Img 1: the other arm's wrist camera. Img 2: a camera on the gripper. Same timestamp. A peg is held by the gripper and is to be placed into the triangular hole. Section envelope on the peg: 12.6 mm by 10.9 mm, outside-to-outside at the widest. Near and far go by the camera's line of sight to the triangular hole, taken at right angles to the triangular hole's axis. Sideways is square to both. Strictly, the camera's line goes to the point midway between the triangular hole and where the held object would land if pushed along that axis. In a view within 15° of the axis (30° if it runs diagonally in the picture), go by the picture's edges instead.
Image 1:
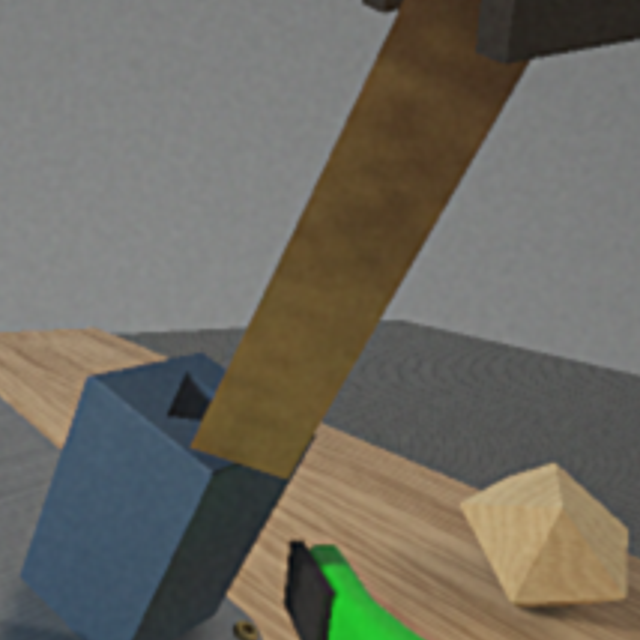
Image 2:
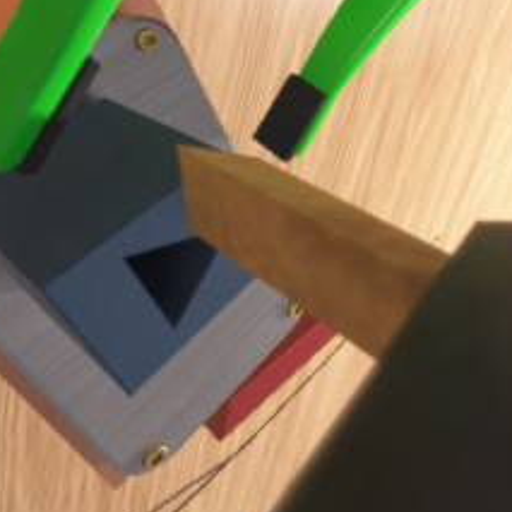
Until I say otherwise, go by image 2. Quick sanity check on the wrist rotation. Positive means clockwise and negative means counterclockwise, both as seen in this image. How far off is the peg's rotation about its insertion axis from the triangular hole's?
18°

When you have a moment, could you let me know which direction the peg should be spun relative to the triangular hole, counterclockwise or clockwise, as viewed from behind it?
Counterclockwise

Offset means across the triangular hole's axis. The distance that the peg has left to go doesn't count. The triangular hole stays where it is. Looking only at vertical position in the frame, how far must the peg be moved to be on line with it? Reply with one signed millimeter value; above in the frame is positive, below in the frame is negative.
-11.7 mm

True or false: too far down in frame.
False

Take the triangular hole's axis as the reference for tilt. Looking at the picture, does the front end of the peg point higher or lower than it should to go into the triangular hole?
higher

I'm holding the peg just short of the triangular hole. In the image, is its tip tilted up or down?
Up

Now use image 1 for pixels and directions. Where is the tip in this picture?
(236, 447)

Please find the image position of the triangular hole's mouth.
(206, 404)

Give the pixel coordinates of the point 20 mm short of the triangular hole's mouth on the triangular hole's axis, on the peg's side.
(268, 267)

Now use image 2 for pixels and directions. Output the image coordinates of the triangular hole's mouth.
(179, 270)

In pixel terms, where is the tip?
(210, 177)

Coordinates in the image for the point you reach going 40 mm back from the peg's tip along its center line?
(419, 298)

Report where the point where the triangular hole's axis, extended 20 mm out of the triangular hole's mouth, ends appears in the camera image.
(265, 331)

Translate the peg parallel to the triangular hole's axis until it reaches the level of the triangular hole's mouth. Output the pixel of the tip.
(199, 171)

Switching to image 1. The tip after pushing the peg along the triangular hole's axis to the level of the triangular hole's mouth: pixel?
(228, 464)
